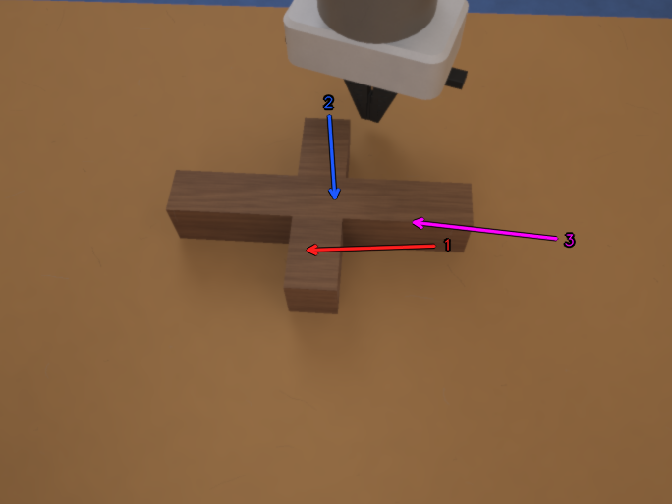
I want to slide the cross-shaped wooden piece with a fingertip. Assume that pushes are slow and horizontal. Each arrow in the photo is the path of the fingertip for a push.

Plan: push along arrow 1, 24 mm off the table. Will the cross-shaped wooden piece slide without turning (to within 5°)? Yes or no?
No
